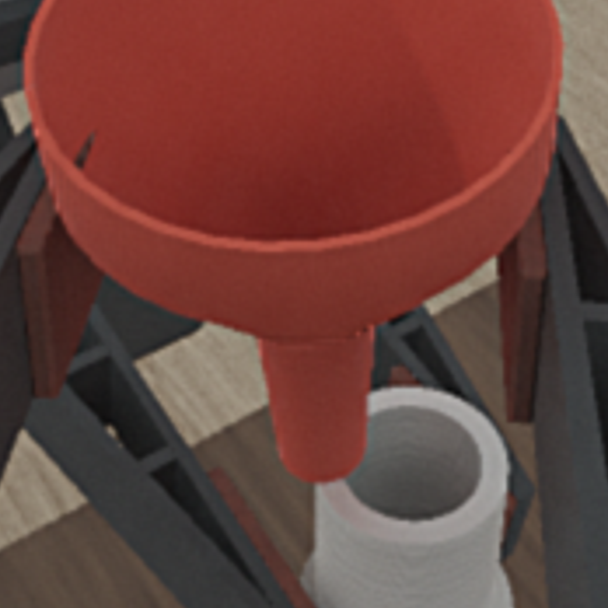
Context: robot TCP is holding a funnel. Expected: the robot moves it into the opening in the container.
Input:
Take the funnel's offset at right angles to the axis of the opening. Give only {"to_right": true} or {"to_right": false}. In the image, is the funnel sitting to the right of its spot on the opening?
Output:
{"to_right": false}
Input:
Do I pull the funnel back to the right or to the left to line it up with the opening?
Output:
right
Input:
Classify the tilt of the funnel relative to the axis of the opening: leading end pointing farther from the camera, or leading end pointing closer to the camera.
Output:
farther
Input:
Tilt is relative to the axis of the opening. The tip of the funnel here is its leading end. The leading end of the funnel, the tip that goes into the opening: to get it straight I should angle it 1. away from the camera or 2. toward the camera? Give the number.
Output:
2
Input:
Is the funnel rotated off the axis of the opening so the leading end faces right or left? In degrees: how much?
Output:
1° right
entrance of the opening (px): (411, 460)
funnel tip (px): (322, 442)
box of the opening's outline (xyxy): [340, 405, 482, 521]
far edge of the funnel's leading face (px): (324, 402)
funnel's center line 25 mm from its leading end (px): (314, 319)
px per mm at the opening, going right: 8.5
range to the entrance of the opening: 16.3 cm
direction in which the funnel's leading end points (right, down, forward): [0.01, 0.75, 0.66]
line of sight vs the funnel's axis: 30°
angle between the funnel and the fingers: 74°
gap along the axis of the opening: 1 mm
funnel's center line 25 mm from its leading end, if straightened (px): (322, 283)
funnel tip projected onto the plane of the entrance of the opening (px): (322, 448)
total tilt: 11°
